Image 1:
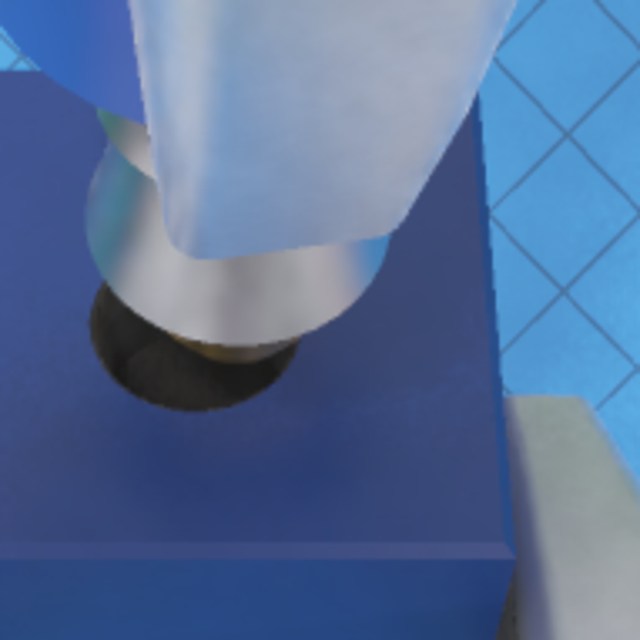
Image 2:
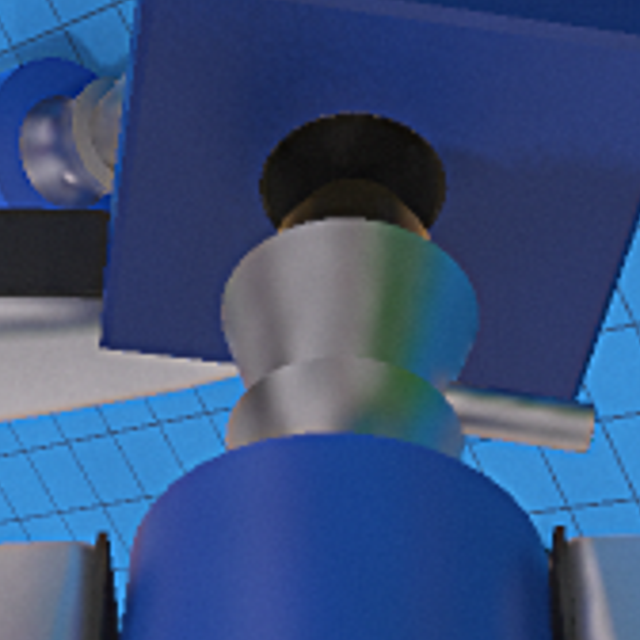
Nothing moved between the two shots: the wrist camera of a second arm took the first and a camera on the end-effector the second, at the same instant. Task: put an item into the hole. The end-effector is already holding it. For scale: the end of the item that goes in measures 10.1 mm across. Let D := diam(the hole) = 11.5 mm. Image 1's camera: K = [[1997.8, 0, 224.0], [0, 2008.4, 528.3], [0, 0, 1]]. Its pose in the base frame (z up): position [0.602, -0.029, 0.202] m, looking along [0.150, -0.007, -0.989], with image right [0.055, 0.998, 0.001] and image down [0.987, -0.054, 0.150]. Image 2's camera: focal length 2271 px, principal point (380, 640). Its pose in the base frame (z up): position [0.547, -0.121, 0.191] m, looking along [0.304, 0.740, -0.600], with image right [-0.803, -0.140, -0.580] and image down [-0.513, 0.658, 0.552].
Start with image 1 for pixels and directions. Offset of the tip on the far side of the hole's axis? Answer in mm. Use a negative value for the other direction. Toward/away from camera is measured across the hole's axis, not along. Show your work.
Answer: Image 1: tip at (236, 312), hole at (195, 321)
Image 2: tip at (353, 220), hole at (353, 188)
Let g be the gap along the axis, d the offset away from image 1's camera, and s the offset to the right in image 1
s ≈ 2.3 mm
In image 1 it looks 0.5 mm out along the axis: 0.57 g + 0.82 d - 0.01 s = 0.5
In image 2 it looks 0.0 mm across the axis (right is positive): 0.98 d - 0.19 s = 0.0
Solving: g = 0.3 mm, d = 0.4 mm
Answer: +0.4
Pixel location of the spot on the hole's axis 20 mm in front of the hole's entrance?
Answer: (190, 82)
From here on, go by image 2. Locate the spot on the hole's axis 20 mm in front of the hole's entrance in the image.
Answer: (358, 408)
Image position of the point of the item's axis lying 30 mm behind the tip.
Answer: (339, 565)
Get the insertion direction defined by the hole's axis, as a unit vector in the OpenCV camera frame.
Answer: [-0.02, -0.77, 0.64]
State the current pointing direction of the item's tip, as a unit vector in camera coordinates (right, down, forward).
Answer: [0.02, -0.77, 0.64]
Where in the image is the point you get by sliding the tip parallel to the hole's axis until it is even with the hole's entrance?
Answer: (353, 217)
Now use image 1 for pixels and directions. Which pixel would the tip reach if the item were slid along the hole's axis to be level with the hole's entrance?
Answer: (236, 315)
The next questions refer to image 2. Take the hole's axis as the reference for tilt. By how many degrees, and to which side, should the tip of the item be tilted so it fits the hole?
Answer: 2° to the left
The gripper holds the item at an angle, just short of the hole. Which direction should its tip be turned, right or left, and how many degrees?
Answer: Left, 2 degrees
